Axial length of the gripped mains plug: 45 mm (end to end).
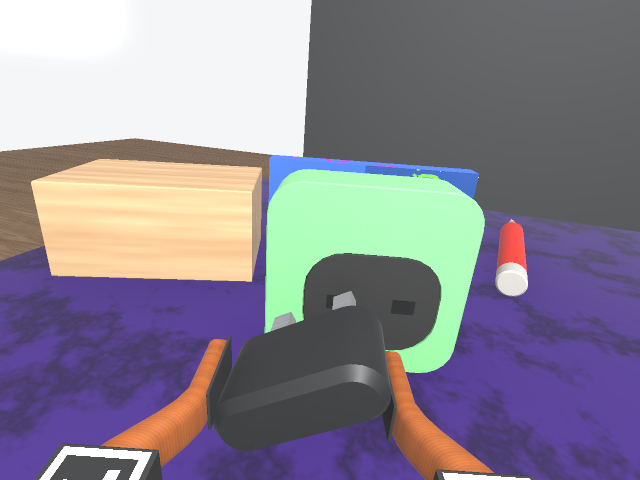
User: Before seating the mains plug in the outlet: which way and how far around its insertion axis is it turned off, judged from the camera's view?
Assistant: counterclockwise 28°

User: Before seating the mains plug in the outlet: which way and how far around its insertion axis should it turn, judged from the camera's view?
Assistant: clockwise 28°

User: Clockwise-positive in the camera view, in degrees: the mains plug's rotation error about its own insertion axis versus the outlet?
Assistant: -28°

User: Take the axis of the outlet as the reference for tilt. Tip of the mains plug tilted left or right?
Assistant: Right

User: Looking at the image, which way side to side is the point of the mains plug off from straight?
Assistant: Right

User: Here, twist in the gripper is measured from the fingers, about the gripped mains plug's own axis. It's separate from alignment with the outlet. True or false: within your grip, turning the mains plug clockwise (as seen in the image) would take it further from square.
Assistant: False

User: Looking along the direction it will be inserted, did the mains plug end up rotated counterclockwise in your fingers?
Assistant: Yes

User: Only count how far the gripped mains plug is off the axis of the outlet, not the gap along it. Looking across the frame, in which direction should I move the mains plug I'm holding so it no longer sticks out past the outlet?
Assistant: To the right.
